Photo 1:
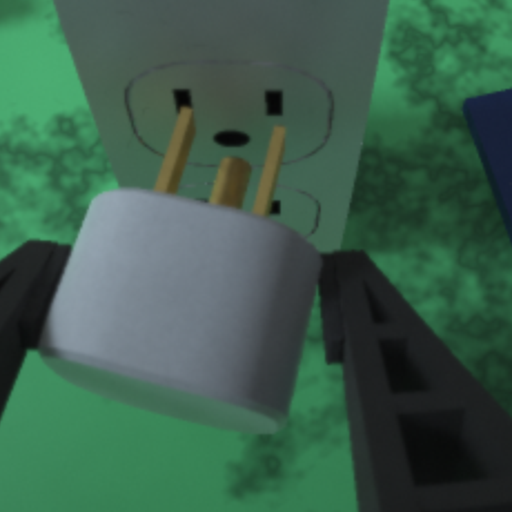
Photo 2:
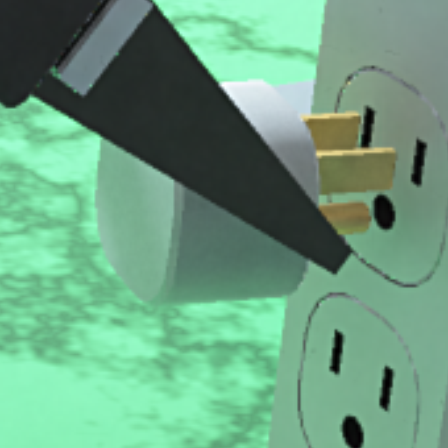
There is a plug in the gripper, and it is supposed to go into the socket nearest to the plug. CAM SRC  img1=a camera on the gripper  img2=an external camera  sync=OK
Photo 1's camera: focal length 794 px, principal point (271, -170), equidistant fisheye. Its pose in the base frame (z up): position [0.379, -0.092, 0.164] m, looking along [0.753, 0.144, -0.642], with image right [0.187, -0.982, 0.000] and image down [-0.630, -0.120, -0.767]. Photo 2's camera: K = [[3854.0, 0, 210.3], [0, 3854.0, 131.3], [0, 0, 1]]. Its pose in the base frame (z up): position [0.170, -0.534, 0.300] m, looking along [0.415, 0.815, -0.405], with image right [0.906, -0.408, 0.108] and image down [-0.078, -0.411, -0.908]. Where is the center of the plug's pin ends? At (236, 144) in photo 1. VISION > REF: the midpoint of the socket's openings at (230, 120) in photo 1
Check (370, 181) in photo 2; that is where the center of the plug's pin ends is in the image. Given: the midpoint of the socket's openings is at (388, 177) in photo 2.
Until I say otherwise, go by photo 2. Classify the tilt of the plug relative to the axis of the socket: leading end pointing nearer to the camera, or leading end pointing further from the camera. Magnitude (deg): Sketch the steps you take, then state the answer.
If it were straight, the plug would be seen about 54° from end-on
It's seen about 64° from end-on
Its tail end leans 64 - 54 = 10° further from the camera, so its leading end points nearer to the camera
Answer: Nearer, 10°
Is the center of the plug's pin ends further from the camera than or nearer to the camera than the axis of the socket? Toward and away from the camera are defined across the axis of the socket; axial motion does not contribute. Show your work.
Photo 2: leading end at (370, 181), socket at (388, 177)
Photo 1: leading end at (236, 144), socket at (230, 120)
Let g be the gap along the axis, d the offset away from photo 2's camera, and s the offset downward in photo 2
s ≈ 0.2 mm
In photo 2 it looks 2.7 mm out along the axis: 0.8 g + 0.6 d = 2.7
In photo 1 it looks 1.0 mm across the axis (right is positive): -0.83 d + 0.56 s = 1.0
Solving: g = 4.2 mm, d = -1.1 mm
Answer: Nearer
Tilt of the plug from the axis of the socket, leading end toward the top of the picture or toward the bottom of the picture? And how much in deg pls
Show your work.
Leading end at (370, 181)
30 mm back along its center line: (186, 194)
If it were straight, that would be at (207, 214)
The difference has a component of 24.6 px toward the top of the picture
At about 6.86 px/mm, that's 24.6 / 6.86 = 3.6 mm
Its tail end leans asin(3.6 / 30) = 7° that way, so its leading end points toward the bottom of the picture
Answer: Down, 7°
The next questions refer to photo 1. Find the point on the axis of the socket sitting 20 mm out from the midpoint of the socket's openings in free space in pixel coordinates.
(225, 248)
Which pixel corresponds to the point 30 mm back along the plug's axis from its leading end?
(178, 341)
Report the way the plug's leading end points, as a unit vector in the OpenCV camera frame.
[0.21, -0.62, 0.76]
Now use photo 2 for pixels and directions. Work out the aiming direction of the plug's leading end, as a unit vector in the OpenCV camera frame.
[0.92, -0.06, 0.40]
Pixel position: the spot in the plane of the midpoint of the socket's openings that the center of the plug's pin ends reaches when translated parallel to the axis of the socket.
(392, 177)
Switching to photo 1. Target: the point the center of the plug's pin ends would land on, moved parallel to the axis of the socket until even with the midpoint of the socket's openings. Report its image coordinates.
(236, 119)
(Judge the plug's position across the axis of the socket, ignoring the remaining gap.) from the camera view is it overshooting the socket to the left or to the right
to the right
